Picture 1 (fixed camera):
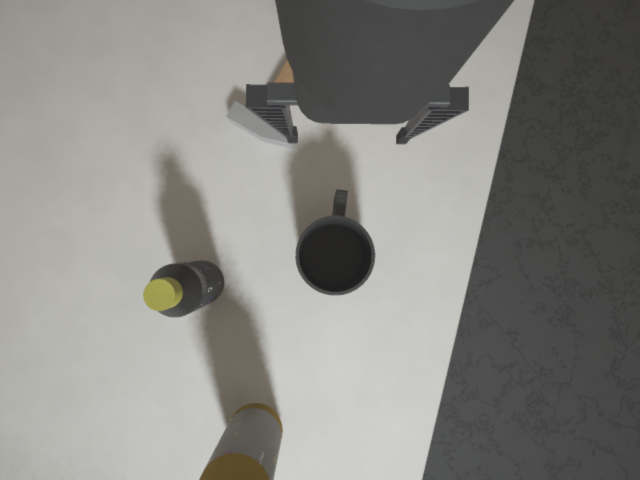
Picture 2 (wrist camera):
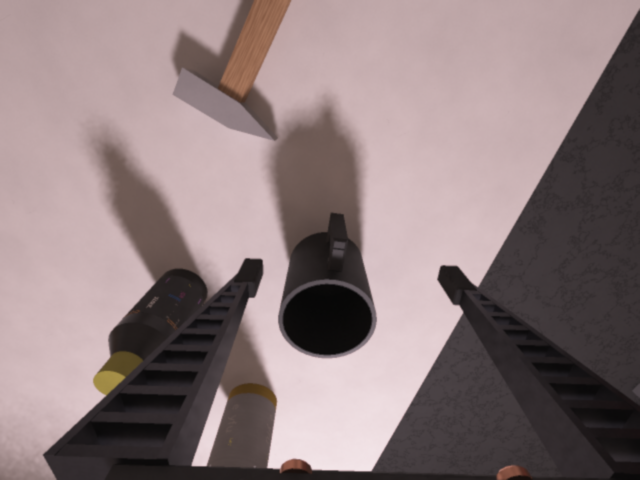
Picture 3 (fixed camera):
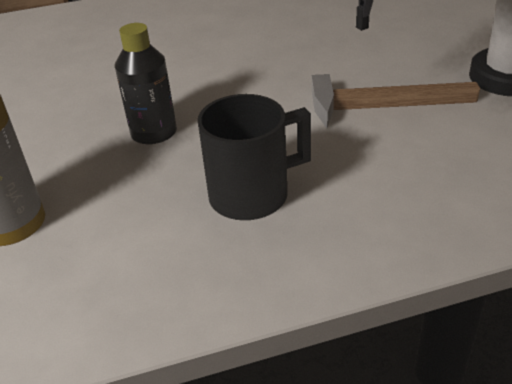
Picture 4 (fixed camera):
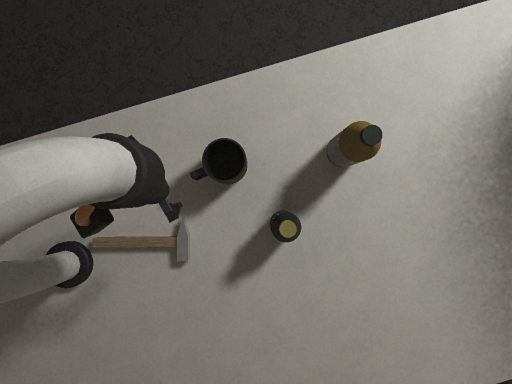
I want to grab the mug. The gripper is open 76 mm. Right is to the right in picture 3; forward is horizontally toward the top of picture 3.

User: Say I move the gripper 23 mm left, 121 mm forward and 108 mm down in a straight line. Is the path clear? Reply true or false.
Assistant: true
